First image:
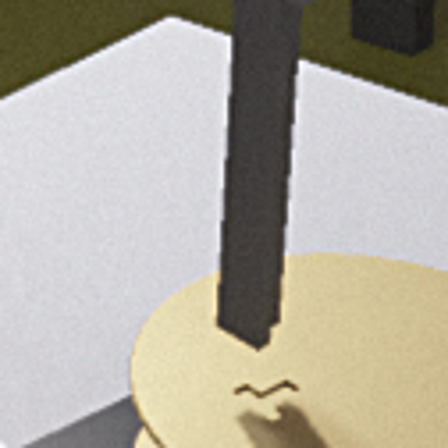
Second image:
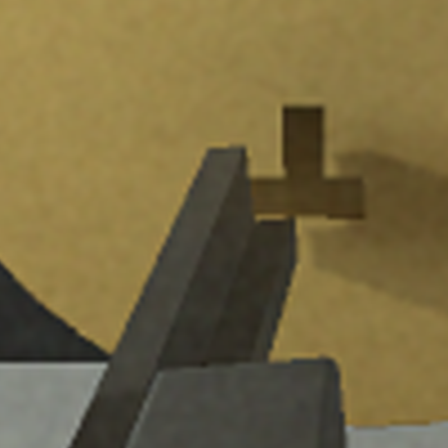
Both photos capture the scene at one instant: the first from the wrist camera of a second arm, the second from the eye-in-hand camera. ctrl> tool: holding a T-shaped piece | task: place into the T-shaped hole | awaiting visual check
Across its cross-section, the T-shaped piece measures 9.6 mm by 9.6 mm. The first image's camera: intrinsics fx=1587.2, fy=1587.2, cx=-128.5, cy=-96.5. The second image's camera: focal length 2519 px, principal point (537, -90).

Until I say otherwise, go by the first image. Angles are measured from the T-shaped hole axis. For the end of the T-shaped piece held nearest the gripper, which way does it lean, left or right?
right

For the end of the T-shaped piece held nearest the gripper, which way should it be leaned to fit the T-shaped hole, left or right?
left

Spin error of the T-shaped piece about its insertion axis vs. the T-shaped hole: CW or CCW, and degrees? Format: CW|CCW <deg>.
CCW 5

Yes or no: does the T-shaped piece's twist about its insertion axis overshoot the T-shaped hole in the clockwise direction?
No

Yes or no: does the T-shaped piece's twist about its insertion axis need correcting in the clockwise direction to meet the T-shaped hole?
Yes

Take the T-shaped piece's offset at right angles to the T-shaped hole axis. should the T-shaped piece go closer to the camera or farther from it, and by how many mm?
closer to the camera, 4 mm

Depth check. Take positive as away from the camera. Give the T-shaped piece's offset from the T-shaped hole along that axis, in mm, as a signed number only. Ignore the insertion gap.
+4

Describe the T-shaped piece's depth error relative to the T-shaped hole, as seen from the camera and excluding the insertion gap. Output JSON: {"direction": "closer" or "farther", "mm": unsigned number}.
{"direction": "farther", "mm": 4}

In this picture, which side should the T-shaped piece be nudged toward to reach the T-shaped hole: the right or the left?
It should be nudged toward the right.

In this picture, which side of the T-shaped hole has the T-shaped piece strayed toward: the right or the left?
It has strayed toward the left.

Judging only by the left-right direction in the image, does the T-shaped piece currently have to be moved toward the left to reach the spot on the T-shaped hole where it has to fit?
No

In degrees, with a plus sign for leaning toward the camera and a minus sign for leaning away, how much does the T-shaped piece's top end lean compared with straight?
-3°

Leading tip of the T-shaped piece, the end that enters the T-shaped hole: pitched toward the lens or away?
Toward the lens

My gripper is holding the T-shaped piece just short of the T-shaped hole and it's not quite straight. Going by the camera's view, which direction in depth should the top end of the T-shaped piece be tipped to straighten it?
Toward the camera
